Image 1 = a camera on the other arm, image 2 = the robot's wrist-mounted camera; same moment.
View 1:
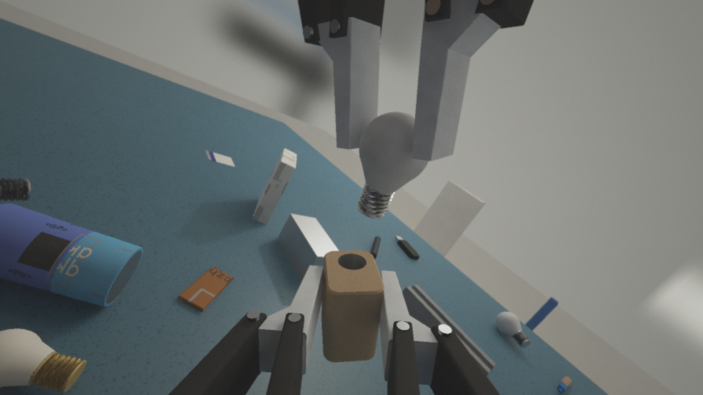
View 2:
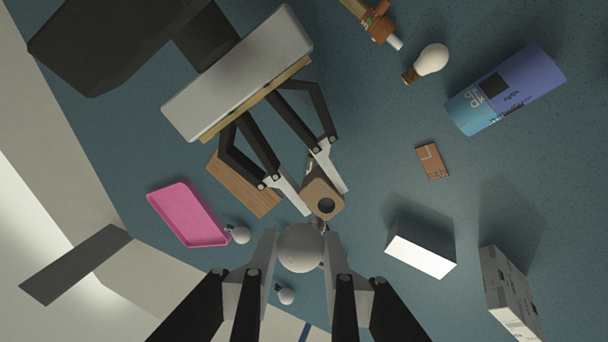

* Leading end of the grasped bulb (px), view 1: (370, 210)
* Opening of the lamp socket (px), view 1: (352, 261)
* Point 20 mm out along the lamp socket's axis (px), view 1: (355, 225)
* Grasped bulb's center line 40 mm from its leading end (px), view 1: (402, 128)
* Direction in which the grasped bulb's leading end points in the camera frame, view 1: [-0.27, 0.82, 0.51]
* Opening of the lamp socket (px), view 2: (326, 205)
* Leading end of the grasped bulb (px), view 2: (316, 224)
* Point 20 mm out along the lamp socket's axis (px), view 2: (326, 216)
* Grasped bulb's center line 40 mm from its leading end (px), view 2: (294, 254)
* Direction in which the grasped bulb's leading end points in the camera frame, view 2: [0.36, -0.23, 0.90]
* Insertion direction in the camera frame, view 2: [0.10, -0.27, 0.96]
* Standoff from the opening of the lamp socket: 29.6 mm
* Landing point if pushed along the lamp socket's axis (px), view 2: (318, 207)
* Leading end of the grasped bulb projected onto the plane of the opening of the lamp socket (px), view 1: (365, 264)
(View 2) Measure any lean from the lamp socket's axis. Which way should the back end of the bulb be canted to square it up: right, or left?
It should be canted right.
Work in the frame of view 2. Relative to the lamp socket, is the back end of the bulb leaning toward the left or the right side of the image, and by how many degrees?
Toward the left side, 16 degrees
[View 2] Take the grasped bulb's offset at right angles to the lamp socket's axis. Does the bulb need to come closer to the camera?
Yes.
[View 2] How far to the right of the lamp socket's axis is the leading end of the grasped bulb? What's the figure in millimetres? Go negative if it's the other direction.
-6.3
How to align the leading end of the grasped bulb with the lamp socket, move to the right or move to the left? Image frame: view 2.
Right
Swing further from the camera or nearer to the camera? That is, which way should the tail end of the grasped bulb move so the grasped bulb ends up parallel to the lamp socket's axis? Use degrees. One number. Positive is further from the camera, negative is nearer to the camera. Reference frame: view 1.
10
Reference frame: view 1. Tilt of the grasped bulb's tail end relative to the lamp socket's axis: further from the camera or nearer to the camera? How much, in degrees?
Nearer, 10 deg
